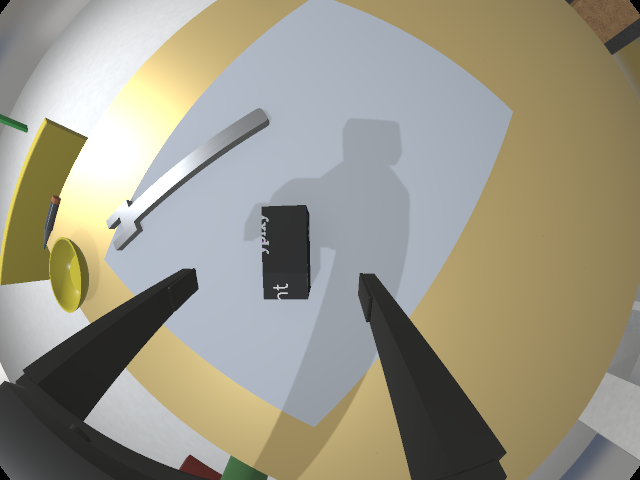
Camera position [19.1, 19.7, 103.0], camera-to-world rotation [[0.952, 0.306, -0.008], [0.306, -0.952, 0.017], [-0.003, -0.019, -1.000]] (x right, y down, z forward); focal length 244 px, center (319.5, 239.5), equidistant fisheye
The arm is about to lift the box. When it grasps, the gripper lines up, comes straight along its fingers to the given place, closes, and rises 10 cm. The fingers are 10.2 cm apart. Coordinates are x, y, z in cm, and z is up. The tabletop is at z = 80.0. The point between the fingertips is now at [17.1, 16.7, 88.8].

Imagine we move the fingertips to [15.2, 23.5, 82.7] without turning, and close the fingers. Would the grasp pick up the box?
No.
